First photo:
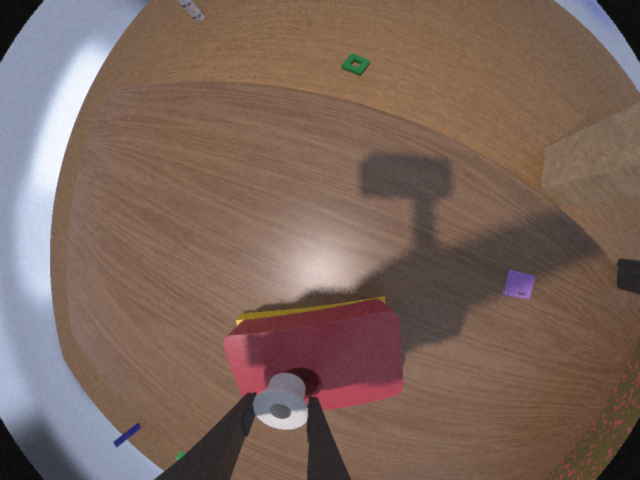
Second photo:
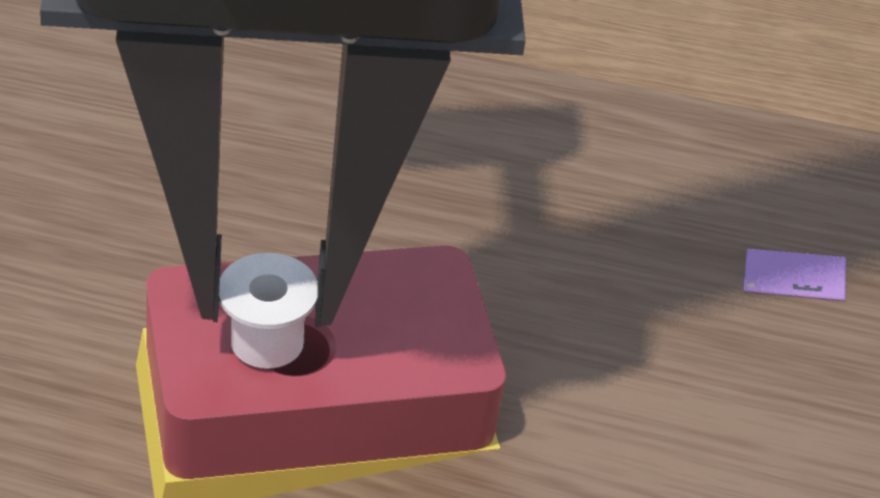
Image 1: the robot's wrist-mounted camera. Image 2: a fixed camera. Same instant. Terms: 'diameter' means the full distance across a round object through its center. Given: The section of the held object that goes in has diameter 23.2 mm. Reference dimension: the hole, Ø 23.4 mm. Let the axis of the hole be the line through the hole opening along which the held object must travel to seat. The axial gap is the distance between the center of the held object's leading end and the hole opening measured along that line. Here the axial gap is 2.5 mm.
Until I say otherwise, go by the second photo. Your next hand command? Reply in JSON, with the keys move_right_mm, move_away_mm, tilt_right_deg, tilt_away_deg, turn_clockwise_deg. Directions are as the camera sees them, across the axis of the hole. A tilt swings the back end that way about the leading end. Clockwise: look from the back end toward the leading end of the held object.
{"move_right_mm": 8.7, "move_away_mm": 1.6, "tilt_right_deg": 2, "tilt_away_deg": 0, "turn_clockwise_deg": 0}
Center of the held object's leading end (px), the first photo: (287, 387)
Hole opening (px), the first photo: (301, 383)
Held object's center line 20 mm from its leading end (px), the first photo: (281, 406)
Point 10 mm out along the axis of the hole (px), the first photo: (299, 393)
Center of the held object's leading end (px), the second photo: (267, 341)
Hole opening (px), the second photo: (294, 344)
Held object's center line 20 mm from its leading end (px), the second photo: (268, 298)
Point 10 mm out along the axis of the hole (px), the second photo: (295, 323)
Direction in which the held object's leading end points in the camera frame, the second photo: [-0.08, 0.71, 0.70]
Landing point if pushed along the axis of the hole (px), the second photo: (267, 346)
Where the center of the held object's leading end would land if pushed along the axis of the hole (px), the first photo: (287, 384)
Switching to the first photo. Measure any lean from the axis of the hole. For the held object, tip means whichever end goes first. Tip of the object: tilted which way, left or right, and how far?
2° to the right
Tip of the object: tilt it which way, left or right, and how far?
2° to the left
